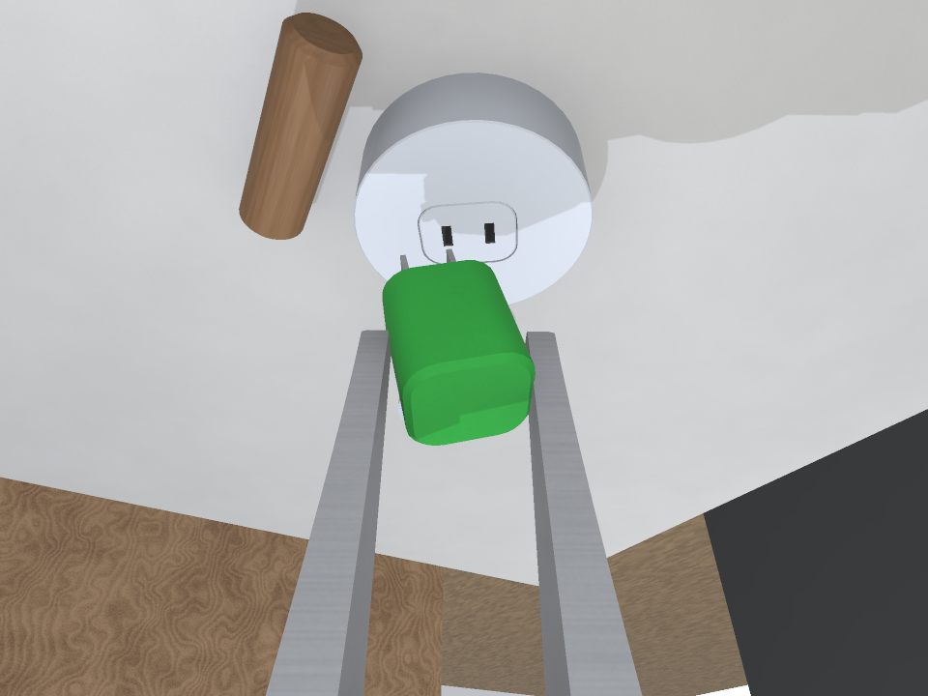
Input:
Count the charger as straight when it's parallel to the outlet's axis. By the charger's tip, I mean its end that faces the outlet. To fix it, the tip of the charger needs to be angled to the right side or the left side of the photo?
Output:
It needs to be angled to the right side.

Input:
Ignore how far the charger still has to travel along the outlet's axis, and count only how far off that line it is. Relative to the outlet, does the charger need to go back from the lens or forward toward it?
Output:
Back from the lens, 4.3 mm.

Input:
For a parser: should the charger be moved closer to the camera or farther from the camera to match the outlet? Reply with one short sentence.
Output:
It should be moved farther from the camera.

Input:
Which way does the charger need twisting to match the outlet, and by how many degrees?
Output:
Counterclockwise, 6°

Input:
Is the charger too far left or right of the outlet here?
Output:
left

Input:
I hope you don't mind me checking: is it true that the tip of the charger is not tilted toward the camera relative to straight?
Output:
Yes
